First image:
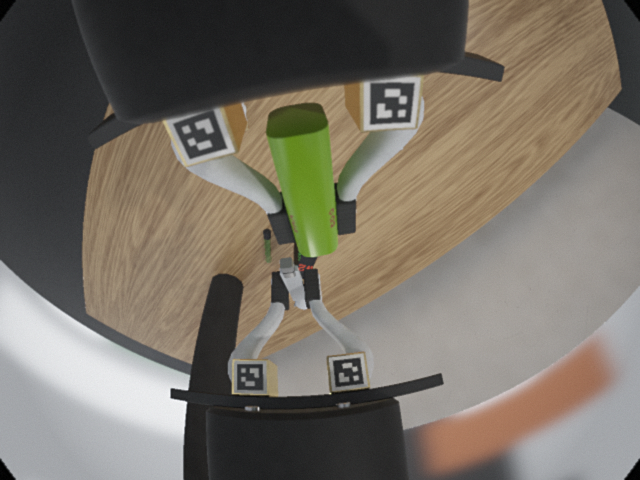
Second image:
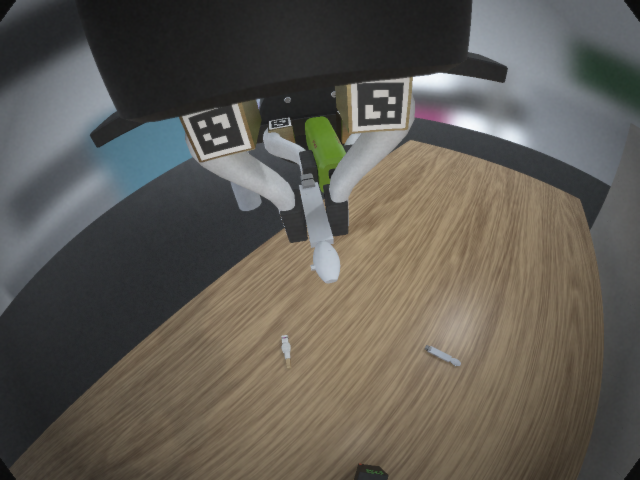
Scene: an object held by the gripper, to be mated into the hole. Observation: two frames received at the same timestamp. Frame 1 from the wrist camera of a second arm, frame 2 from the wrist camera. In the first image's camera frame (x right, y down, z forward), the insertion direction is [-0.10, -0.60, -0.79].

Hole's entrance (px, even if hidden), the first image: (316, 242)
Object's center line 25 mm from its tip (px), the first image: (296, 287)
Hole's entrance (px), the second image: (335, 173)
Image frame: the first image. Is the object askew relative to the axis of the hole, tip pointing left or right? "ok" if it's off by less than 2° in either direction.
ok
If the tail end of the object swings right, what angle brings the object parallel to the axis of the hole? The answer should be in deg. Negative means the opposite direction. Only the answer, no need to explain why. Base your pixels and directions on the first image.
0
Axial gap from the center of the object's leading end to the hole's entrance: 0.6 cm
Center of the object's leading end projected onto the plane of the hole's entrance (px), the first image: (283, 255)
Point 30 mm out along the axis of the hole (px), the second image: (350, 214)
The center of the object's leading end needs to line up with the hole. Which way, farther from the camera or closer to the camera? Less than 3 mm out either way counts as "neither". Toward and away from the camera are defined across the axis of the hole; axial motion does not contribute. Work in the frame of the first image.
neither
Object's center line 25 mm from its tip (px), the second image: (315, 215)
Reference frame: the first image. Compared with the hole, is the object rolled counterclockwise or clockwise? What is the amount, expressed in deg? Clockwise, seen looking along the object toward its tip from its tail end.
0°
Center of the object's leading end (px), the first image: (285, 262)
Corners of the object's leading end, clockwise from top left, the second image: (300, 174), (312, 172), (313, 182), (301, 184)
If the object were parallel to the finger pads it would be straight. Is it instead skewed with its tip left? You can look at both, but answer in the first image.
Yes
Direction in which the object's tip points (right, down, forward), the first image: [-0.10, -0.60, -0.79]
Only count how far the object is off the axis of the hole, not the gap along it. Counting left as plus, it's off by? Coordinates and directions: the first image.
16 mm
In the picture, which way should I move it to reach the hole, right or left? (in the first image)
right
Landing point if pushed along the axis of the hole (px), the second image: (305, 171)
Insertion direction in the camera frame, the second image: [-0.18, -0.77, 0.61]
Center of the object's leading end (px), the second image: (306, 178)
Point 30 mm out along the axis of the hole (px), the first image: (323, 275)
